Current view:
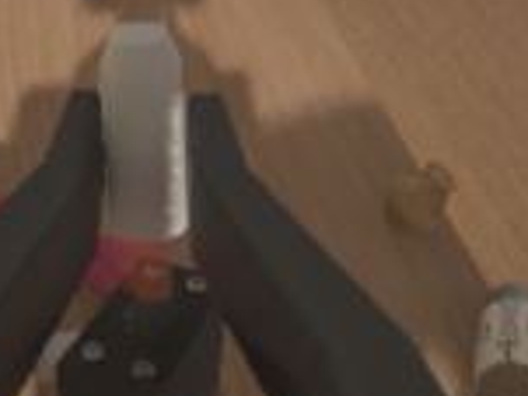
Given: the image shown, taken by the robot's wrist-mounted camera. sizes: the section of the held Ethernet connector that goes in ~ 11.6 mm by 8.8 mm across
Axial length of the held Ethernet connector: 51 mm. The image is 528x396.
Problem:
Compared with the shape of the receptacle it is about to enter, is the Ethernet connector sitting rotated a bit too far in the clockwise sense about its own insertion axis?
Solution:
No
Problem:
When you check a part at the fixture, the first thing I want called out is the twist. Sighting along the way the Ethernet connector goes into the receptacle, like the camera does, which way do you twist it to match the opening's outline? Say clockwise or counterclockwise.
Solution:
clockwise
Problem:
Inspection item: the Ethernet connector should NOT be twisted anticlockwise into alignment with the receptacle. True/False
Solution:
True
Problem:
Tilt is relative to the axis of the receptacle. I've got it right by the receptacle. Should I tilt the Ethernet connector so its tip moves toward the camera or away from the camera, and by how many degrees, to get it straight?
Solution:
Tip away from the camera, 4°
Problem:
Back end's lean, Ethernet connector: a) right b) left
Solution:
b
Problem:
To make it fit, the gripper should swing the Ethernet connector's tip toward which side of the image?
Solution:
Left
